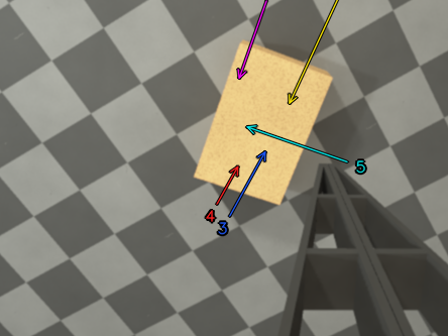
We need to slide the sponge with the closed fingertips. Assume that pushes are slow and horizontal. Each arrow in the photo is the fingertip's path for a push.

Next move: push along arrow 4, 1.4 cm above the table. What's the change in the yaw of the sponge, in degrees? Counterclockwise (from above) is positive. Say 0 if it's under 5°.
0

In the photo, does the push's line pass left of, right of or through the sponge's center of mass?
Through it

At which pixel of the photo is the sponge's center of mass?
(261, 122)

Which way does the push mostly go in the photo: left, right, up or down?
up
